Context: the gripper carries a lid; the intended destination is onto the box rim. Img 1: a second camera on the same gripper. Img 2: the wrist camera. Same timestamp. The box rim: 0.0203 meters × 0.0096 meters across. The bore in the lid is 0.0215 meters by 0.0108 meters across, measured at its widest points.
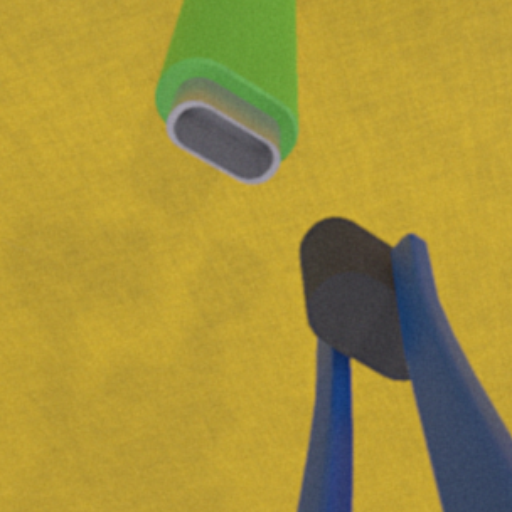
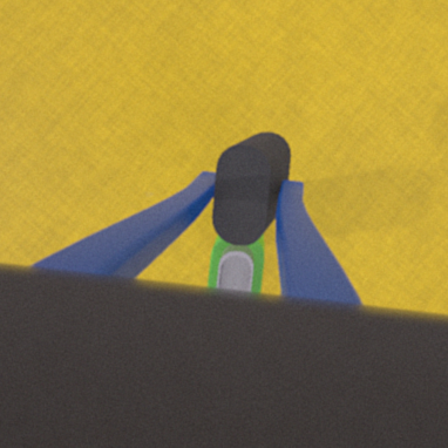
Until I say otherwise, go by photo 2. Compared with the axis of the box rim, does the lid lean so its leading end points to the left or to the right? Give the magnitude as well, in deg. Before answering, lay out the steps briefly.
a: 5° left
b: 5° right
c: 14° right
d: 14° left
Leading end at (266, 174)
20 mm back along its center line: (246, 191)
If it were straight, that would be at (267, 183)
The difference has a component of 21.1 px to the left
At about 4.21 px/mm, that's 21.1 / 4.21 = 5.0 mm
Its back end leans asin(5.0 / 20) = 14° that way, so its leading end points to the right
=> c

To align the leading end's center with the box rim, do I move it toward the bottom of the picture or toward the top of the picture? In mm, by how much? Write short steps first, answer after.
Leading end at (266, 174), box rim at (233, 287)
Gap along the axis ≈ 3.8 mm
Pushed straight on, it lands at (266, 172)
Its miss has a component of 114.8 px toward the top of the picture
Scale that way ≈ 3.6 px/mm
Offset = 114.8 / 3.6 = 31.9 mm
=> Down, 31.9 mm

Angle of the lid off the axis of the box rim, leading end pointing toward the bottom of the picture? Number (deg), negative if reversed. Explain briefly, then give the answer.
Leading end at (266, 174)
20 mm back along its center line: (246, 191)
If it were straight, that would be at (267, 183)
The difference has a component of 8.2 px toward the bottom of the picture
At about 4.23 px/mm, that's 8.2 / 4.23 = 1.9 mm
Its back end leans asin(1.9 / 20) = 5° that way, so its leading end points toward the top of the picture
=> -5

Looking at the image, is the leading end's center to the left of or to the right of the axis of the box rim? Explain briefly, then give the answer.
Leading end at (266, 174), box rim at (233, 287)
Gap along the axis ≈ 3.8 mm
Pushed straight on, it lands at (266, 172)
Its miss has a component of 32.0 px to the right
Scale that way ≈ 3.57 px/mm
Offset = 32.0 / 3.57 = 9.0 mm
=> Right

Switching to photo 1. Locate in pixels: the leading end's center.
(358, 264)

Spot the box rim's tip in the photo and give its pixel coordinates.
(224, 144)

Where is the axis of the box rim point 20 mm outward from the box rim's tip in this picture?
(215, 213)

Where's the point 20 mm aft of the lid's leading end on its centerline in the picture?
(373, 315)

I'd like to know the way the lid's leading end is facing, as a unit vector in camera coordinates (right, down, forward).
[-0.08, -0.37, 0.93]

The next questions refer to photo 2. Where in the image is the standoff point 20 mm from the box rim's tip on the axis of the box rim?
(229, 314)

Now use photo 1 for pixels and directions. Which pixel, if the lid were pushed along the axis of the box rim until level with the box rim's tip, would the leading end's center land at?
(357, 252)
